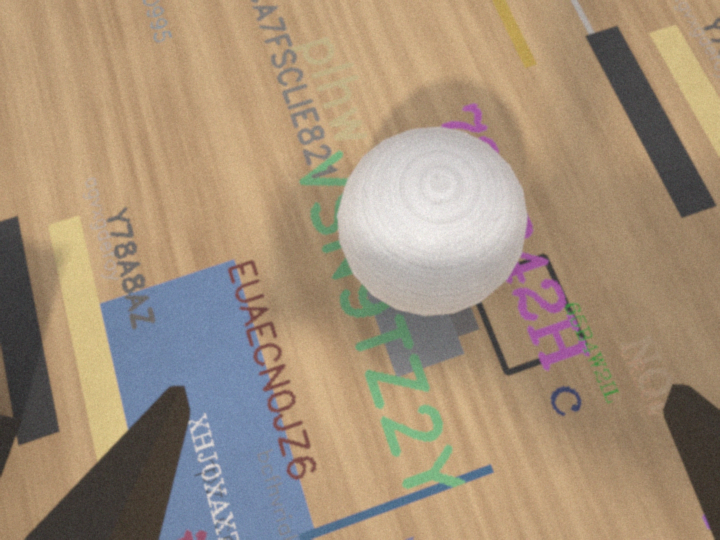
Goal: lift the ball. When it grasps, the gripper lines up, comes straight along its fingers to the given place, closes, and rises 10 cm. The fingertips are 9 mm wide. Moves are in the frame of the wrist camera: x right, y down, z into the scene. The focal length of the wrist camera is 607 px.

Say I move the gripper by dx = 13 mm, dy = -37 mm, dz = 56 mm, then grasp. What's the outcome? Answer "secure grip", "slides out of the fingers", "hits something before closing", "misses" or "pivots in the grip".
secure grip
